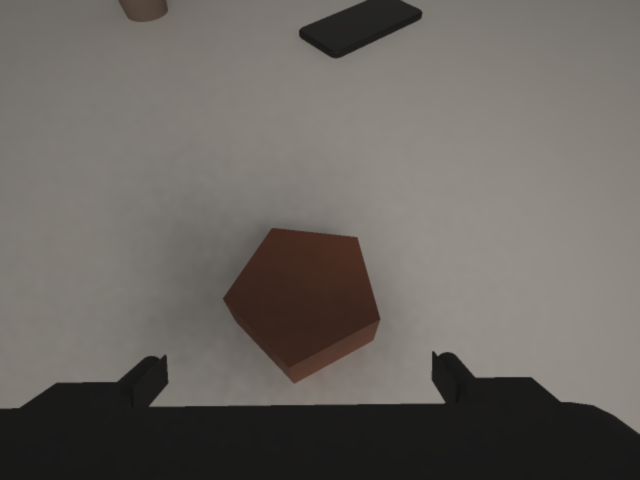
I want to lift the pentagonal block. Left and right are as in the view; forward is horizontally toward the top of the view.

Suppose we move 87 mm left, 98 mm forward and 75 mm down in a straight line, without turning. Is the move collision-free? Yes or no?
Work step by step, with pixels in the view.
Path of the gripper's tip: (299, 367) to (189, 256)
Height above the table: 66 mm to -9 mm
After 58 mm, a finger hits the pentagonal block at (341, 316).
Answer: No
